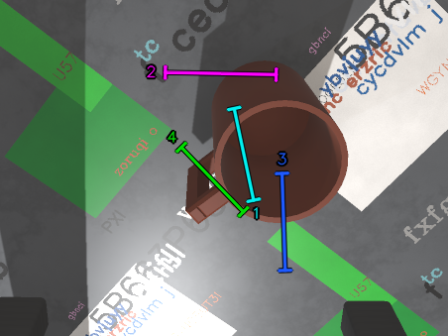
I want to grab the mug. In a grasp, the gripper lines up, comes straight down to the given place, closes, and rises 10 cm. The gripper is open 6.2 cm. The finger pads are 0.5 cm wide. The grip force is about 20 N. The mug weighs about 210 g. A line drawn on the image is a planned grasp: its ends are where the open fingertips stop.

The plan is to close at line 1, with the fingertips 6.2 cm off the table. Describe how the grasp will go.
A finger hits the mug on the way in.
